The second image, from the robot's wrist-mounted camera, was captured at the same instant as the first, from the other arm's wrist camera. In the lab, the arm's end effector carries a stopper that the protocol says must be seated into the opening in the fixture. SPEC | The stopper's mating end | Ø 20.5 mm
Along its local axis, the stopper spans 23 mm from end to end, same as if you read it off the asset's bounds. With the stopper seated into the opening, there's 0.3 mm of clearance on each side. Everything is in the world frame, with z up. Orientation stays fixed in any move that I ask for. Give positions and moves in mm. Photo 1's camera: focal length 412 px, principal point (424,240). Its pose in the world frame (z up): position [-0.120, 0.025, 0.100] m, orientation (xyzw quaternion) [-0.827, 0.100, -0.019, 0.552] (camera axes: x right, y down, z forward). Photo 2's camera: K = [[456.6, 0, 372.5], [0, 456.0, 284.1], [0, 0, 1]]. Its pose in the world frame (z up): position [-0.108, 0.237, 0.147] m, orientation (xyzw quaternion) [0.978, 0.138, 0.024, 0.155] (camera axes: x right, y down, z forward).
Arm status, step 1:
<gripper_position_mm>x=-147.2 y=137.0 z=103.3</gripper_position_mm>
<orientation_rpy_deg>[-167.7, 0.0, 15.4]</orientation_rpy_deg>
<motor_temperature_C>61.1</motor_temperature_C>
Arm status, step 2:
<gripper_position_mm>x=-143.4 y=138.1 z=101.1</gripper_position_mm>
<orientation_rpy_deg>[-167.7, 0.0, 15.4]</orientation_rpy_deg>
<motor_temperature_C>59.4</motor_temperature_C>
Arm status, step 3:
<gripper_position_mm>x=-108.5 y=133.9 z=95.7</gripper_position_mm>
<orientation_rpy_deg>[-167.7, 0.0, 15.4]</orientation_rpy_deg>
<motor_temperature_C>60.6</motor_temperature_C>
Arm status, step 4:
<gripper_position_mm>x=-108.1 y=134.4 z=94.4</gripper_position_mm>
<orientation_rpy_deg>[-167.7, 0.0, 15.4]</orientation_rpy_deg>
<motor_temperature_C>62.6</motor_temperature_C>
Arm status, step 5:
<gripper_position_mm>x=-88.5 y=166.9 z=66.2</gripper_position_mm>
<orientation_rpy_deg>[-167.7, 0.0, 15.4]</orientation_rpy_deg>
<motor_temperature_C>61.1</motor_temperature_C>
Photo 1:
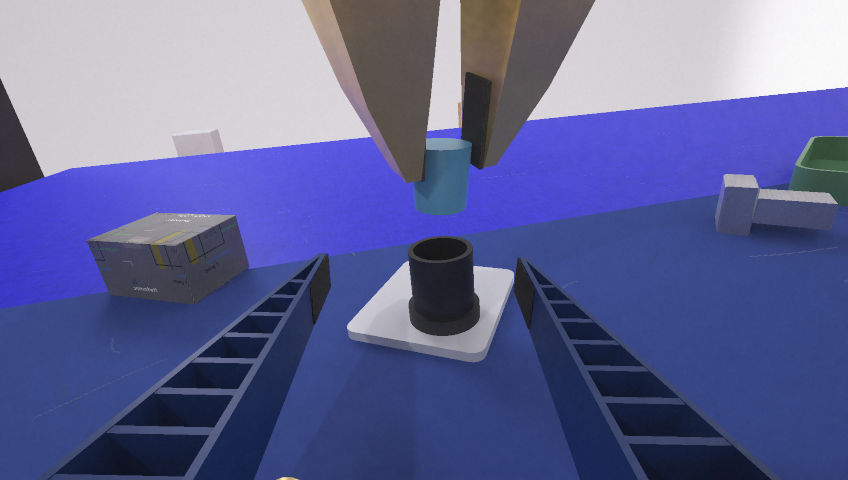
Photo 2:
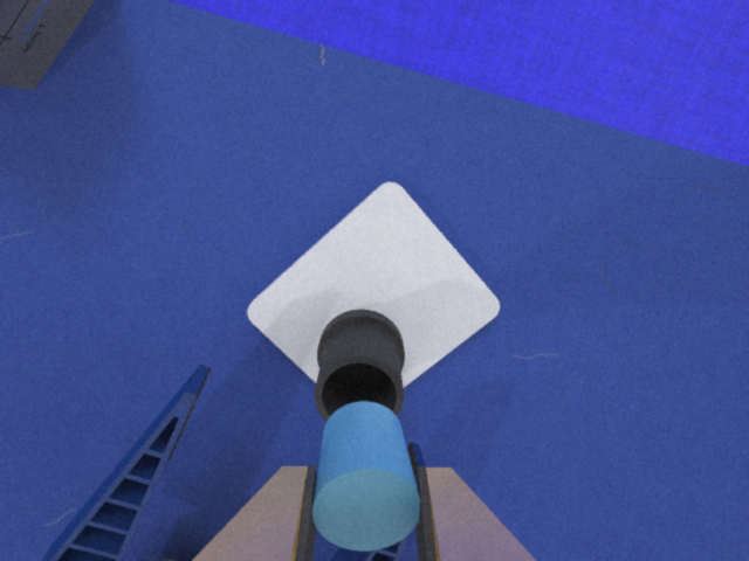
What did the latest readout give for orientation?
[-167.7, 0.0, 15.4]

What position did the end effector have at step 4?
x=-108.1 y=134.4 z=94.4

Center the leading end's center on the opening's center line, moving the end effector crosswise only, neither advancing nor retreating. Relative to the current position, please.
x=-1.3 y=-0.3 z=0.0
